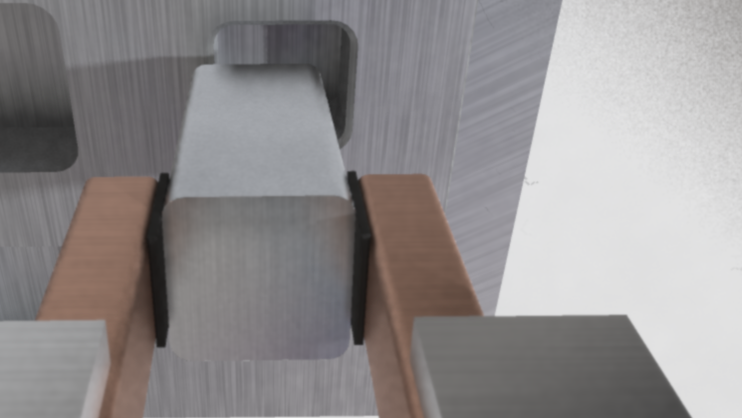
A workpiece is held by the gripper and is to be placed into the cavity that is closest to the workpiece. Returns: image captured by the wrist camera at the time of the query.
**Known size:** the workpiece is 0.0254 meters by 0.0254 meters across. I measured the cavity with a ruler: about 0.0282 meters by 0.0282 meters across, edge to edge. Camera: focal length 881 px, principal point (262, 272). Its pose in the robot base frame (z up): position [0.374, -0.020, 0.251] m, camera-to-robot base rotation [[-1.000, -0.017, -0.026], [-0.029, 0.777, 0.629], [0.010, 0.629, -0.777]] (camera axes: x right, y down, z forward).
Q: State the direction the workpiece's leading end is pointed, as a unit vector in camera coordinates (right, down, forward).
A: [-0.01, -0.47, 0.88]
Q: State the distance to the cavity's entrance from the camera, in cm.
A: 19.1 cm
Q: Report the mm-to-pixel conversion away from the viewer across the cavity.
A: 4.3
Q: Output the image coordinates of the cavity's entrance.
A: (281, 90)
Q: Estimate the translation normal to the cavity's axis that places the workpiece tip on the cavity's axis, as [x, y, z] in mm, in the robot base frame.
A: [-5.3, -1.5, 0.0]
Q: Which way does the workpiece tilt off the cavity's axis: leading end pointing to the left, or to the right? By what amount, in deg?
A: 0 degrees
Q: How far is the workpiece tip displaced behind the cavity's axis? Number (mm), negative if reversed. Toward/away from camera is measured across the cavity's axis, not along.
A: 1.2
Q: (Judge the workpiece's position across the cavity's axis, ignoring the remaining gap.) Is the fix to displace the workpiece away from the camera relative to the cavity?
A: No
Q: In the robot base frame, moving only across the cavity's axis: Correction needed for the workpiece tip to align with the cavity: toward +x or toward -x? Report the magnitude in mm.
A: 5.3 mm -x
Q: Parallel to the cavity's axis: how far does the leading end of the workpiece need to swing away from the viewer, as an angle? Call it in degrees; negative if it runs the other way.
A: -11
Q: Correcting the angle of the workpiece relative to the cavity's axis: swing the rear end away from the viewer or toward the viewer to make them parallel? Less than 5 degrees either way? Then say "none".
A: Away
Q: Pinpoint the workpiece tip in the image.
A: (256, 126)
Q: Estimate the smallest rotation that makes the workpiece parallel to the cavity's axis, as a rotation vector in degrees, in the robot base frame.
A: [-11, 0, 0]
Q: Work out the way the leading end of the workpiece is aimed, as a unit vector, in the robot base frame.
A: [0.00, 0.19, -0.98]
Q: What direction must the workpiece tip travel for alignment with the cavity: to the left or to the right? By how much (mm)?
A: 5.4 mm right
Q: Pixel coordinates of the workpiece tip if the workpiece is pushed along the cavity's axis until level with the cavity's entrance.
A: (256, 96)
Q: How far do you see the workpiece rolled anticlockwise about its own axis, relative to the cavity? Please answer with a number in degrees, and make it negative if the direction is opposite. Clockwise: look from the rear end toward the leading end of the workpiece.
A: 0
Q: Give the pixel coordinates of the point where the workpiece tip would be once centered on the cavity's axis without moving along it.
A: (283, 120)
